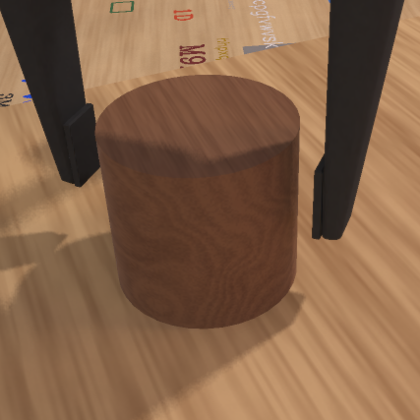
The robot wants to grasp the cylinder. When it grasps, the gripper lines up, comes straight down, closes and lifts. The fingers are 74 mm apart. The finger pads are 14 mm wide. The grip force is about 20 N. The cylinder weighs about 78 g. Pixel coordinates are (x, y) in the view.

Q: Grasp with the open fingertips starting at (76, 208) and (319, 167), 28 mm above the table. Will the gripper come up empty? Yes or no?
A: No
